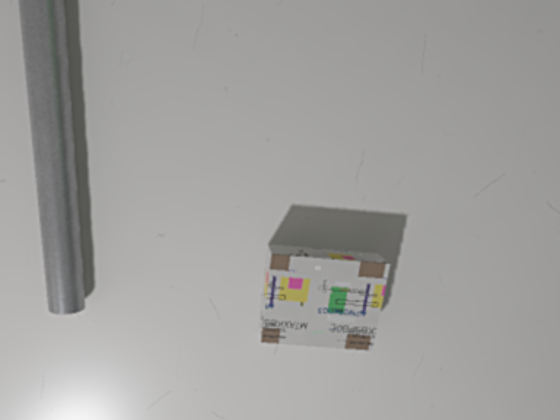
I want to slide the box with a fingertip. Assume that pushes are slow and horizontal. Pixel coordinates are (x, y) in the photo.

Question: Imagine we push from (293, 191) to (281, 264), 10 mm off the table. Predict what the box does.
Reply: It slides, and turns counterclockwise by about 15° (seen from above).
